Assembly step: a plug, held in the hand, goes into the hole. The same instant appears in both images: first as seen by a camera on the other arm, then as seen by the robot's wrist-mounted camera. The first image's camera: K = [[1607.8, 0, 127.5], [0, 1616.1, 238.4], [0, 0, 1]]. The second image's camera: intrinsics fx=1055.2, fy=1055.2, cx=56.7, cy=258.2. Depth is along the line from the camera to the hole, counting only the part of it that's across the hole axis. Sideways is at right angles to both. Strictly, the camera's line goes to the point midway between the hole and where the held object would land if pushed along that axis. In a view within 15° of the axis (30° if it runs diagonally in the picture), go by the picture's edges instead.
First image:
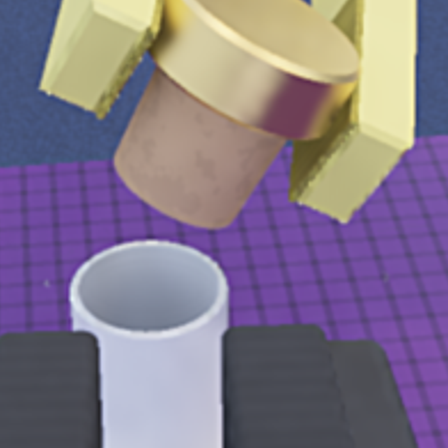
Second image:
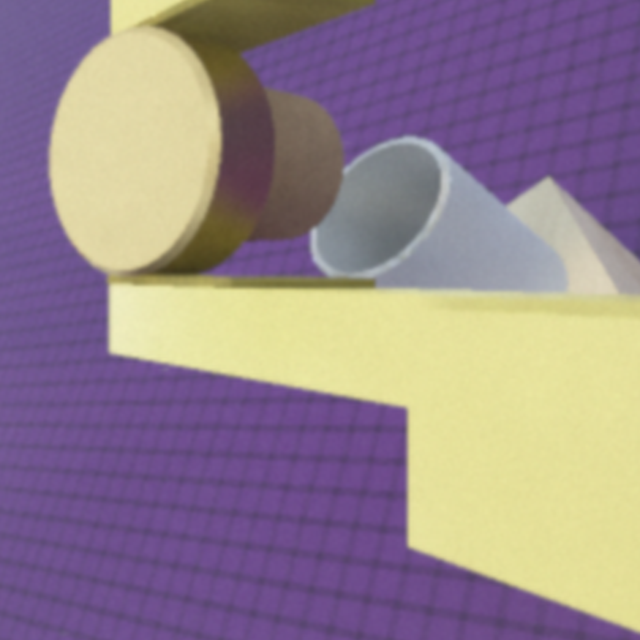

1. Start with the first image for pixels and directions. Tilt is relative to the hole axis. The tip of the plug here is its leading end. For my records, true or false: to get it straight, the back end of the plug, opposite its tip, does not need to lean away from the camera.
True
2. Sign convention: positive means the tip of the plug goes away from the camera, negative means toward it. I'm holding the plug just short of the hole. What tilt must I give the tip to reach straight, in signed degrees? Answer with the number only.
6
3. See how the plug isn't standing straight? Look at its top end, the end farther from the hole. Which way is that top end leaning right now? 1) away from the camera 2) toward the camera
1
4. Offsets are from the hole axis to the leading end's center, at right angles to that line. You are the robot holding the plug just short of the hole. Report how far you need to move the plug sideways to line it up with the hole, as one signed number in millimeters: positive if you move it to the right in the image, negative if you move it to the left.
-5 mm
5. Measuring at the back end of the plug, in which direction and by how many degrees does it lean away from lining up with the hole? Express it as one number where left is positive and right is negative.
-28°
